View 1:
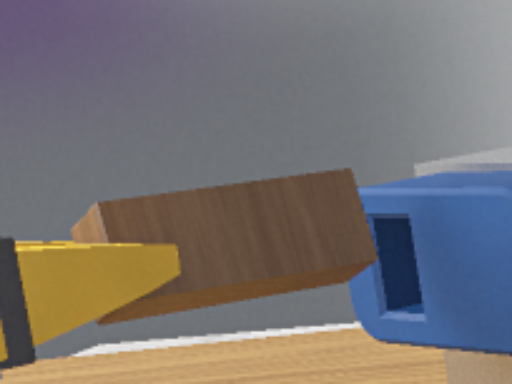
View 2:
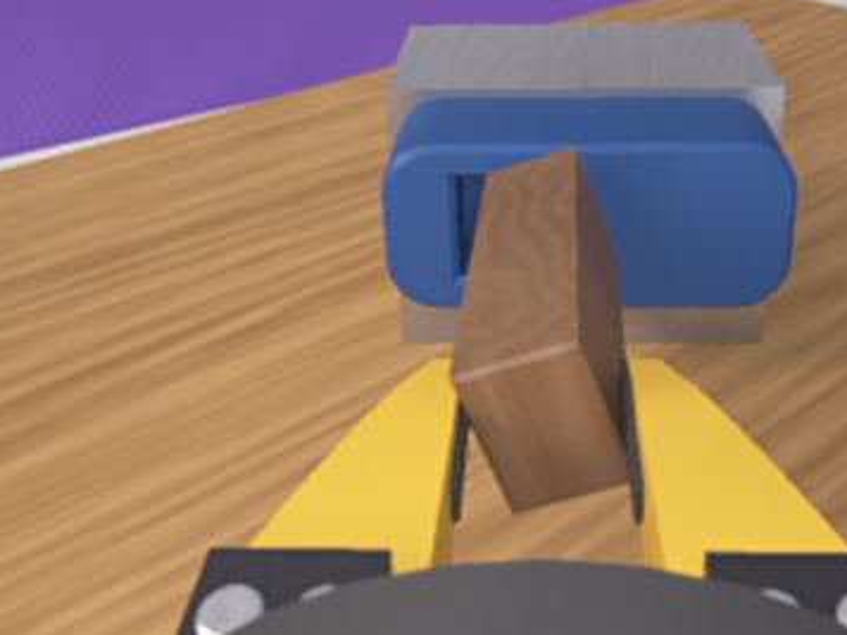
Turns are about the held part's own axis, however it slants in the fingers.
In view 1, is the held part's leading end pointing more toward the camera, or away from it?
away

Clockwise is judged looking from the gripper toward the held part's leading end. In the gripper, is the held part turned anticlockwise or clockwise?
anticlockwise

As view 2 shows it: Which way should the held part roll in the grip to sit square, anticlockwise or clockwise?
clockwise

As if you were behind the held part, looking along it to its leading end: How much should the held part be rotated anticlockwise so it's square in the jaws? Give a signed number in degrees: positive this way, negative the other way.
-20

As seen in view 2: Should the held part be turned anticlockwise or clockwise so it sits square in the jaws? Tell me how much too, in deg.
clockwise, 20 deg
